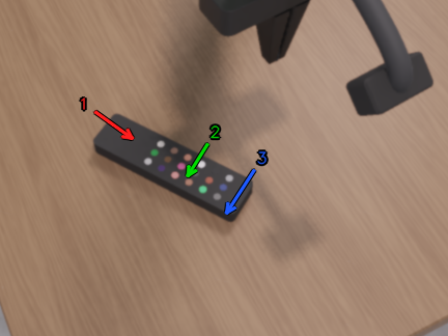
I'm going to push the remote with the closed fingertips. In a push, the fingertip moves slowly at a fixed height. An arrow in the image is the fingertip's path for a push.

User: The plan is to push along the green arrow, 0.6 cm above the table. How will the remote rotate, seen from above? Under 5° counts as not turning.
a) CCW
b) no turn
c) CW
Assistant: c
